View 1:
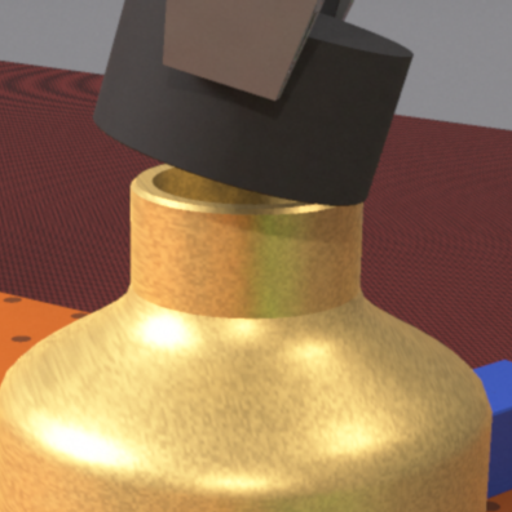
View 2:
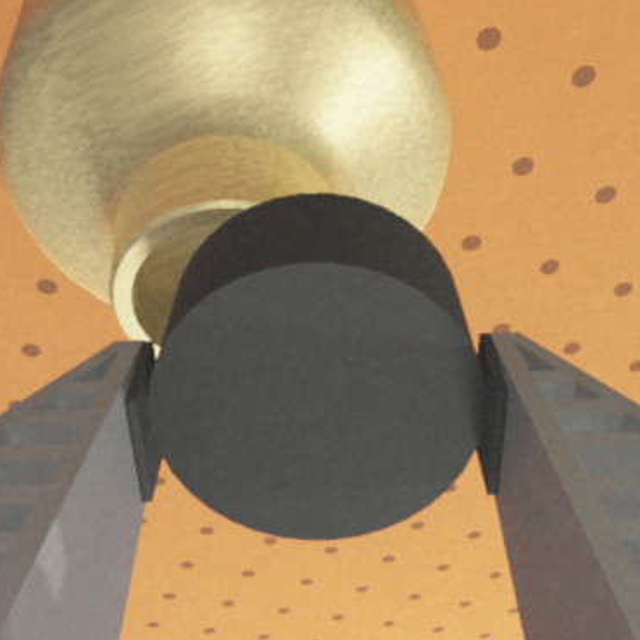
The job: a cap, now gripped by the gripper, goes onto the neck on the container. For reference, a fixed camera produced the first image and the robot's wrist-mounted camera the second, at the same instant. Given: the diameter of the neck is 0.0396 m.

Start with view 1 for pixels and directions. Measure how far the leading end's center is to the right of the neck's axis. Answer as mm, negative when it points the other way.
-3
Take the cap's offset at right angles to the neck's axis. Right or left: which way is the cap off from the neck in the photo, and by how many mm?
Left, 3 mm
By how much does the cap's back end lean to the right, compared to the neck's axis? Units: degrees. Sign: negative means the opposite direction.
15.6
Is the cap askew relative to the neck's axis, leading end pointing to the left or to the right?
Left
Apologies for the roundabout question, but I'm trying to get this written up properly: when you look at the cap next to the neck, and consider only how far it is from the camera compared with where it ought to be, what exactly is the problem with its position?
It's too close to the camera
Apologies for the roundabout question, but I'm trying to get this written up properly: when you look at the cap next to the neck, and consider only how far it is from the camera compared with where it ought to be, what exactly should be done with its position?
Move it farther from the camera
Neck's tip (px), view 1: [247, 181]
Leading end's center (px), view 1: [230, 157]
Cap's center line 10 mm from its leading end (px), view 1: [248, 97]
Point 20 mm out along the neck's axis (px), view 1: [249, 64]
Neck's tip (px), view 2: [231, 302]
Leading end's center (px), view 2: [317, 329]
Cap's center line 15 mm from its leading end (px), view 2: [317, 379]
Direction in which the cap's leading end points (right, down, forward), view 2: [0.00, -0.54, 0.84]
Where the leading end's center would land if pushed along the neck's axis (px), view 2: [313, 299]
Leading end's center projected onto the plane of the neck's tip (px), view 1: [229, 200]
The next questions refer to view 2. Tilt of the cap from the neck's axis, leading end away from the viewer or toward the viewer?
Away
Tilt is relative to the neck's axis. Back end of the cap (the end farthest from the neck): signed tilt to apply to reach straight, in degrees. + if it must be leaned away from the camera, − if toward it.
15.1°
